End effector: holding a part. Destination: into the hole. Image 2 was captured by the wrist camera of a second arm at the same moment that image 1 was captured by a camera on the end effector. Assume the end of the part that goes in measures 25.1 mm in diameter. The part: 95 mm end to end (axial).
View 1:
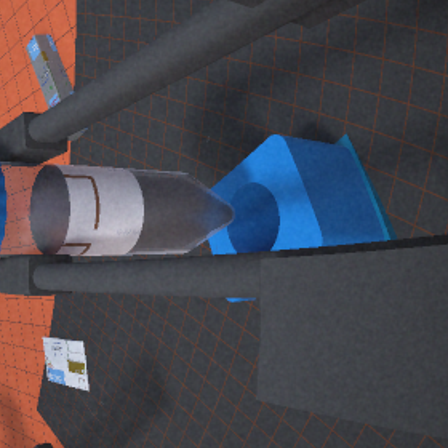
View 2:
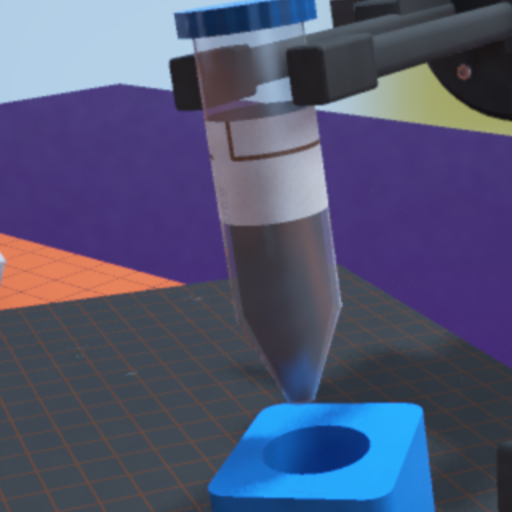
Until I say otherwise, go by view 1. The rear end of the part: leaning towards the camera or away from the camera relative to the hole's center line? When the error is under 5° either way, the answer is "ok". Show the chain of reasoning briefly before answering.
If it were straight, the part would be seen about 44° from end-on
It's seen about 44° from end-on
Its rear end leans 44 - 44 = 0°
=> ok
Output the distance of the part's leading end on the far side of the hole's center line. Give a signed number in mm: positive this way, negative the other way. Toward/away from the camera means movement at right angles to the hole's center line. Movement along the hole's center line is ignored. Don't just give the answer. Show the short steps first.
View 1: tip at (228, 214), hole at (252, 221)
View 2: tip at (301, 400), hole at (315, 448)
Let g be the gap along the axis, d the offset away from view 1's camera, and s the offset downward in view 1
s ≈ -2.3 mm
In view 1 it looks 8.3 mm out along the axis: 0.67 g + 0.75 d + 0.01 s = 8.3
In view 2 it looks 11.7 mm out along the axis: 0.91 g - 0.3 d - 0.3 s = 11.7
Solving: g = 12.2 mm, d = 0.2 mm
=> 0.2
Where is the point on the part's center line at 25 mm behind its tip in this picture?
(174, 212)
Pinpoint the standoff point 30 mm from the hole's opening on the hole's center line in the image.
(191, 220)
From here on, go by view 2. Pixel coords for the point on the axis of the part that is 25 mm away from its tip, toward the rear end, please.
(286, 301)
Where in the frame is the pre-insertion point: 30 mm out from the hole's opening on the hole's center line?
(298, 331)
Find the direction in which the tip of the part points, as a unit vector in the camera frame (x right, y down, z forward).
[0.15, 0.97, 0.21]
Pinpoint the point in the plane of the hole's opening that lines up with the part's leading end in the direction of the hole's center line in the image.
(308, 447)
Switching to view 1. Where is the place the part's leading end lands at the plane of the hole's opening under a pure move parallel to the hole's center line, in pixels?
(251, 214)
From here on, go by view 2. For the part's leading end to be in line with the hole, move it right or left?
Right
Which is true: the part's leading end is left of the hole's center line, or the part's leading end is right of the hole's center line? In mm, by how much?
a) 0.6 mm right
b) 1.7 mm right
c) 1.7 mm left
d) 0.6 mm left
c
